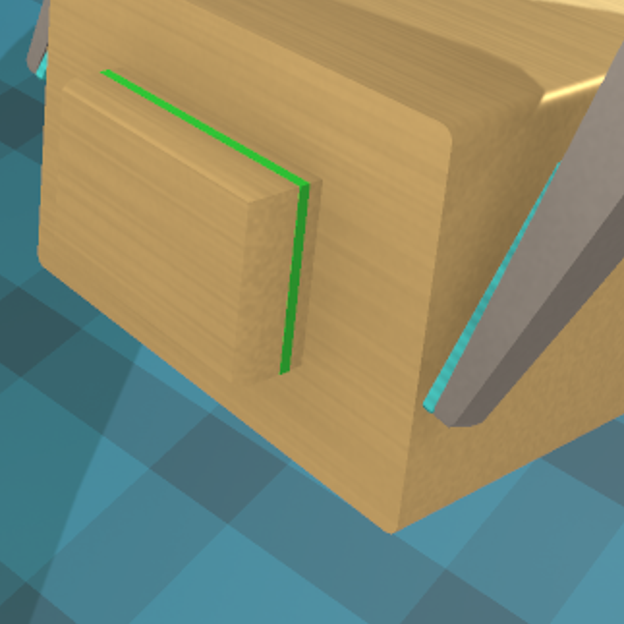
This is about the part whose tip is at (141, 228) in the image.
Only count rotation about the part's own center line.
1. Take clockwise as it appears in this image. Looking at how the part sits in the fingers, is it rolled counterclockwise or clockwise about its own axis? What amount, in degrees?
8° counterclockwise
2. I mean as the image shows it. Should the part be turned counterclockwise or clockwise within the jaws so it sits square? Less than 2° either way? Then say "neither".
Clockwise
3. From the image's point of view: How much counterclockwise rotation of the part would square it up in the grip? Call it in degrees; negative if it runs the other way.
-8
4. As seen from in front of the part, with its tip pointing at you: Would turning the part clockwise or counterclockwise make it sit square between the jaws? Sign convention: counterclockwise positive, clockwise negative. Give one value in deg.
-8
